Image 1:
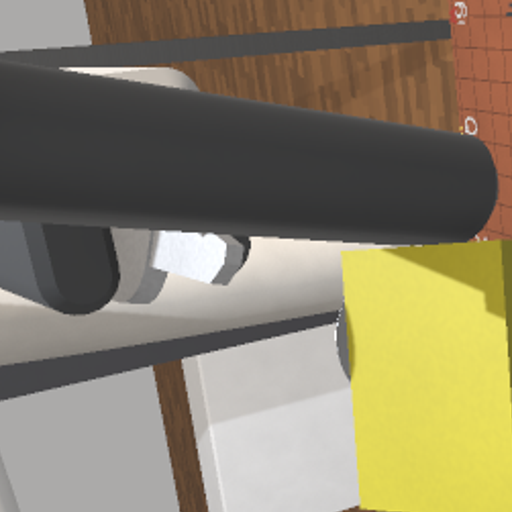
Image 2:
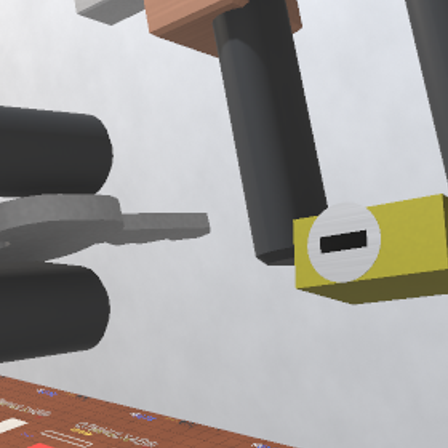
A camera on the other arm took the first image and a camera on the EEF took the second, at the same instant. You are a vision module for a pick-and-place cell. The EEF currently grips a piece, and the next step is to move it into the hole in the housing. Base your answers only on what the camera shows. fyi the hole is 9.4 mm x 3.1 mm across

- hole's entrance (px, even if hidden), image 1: (384, 337)
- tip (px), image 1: (233, 254)
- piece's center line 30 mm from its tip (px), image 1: (138, 231)
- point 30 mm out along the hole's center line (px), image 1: (222, 339)
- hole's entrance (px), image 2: (343, 241)
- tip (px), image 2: (202, 228)
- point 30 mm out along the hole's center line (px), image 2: (252, 206)
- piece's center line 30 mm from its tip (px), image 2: (50, 232)
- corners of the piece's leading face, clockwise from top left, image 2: (195, 223), (206, 218), (210, 232), (199, 237)
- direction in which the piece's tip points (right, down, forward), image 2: [0.67, 0.01, 0.74]
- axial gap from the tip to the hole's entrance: 28 mm
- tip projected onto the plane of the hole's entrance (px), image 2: (291, 257)
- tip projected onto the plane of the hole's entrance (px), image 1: (386, 243)

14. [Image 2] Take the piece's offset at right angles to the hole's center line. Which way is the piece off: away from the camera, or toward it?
away

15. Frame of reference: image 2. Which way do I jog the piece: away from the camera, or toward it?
toward

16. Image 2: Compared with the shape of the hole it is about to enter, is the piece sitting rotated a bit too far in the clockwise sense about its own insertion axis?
No

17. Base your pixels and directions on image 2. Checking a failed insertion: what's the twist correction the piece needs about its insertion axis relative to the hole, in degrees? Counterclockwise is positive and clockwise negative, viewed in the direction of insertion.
-8.3°

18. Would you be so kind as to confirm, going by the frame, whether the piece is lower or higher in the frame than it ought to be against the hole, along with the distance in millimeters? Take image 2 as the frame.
Lower, 6 mm

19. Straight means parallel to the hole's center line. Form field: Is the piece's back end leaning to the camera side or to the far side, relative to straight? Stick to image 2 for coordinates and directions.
The back end leans 3.5° to the far side.

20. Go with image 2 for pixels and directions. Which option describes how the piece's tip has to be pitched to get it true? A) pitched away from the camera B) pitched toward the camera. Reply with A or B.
A

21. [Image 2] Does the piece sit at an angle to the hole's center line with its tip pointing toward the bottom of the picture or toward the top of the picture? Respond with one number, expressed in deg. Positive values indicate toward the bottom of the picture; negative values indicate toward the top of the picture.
-13.7

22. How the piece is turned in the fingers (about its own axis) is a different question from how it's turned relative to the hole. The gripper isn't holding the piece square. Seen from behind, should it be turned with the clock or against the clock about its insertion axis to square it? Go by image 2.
It should be turned with the clock.

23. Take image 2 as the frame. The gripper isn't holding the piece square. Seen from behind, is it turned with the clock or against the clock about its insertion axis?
It's turned against the clock.
